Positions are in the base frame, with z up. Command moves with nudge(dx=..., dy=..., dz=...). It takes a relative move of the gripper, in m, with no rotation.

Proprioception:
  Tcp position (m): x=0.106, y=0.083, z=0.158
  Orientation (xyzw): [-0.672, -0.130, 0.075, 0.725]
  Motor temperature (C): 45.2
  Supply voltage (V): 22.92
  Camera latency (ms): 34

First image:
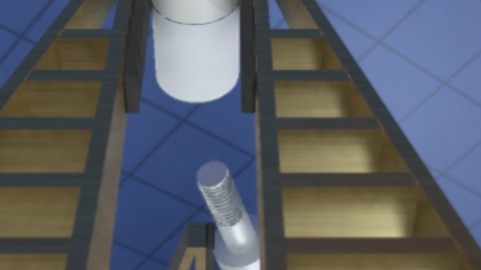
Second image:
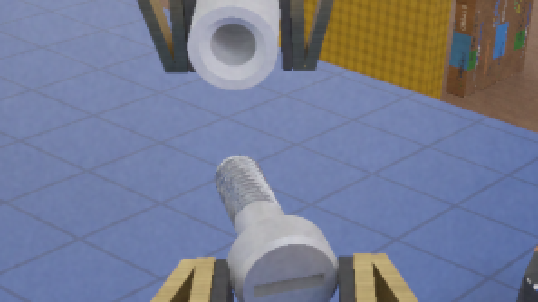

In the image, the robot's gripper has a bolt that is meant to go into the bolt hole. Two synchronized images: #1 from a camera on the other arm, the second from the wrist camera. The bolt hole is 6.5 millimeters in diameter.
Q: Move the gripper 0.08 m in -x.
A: nudge(dx=-0.080, dy=0.000, dz=0.000)
